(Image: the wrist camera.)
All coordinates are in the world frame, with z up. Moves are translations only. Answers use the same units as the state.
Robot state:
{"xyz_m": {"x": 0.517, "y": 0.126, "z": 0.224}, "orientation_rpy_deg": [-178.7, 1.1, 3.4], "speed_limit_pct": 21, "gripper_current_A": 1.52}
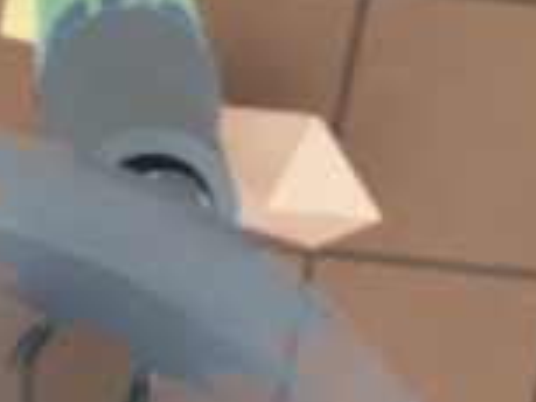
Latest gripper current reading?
1.52 A
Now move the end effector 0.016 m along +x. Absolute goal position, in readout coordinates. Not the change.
{"x": 0.533, "y": 0.126, "z": 0.224}
